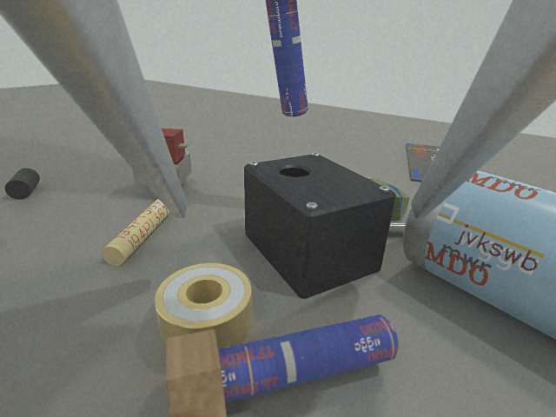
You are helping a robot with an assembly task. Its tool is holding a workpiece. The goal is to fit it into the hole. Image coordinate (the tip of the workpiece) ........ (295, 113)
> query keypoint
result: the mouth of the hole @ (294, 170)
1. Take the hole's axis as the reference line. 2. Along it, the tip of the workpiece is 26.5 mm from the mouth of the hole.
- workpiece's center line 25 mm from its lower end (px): (290, 74)
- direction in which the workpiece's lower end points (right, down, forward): [0.15, 0.83, 0.54]
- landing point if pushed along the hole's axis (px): (293, 151)
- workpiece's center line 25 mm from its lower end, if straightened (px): (297, 73)
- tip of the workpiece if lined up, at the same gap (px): (296, 126)
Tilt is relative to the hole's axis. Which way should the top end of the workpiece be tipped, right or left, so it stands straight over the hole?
It should be tipped right.
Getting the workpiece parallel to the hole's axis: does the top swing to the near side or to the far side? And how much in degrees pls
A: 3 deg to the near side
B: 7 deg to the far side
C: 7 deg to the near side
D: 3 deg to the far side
B
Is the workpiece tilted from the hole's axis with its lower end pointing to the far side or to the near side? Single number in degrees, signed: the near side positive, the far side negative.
-7
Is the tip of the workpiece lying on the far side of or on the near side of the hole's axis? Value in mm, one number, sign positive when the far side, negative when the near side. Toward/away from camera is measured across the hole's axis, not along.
38
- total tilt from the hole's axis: 12 deg
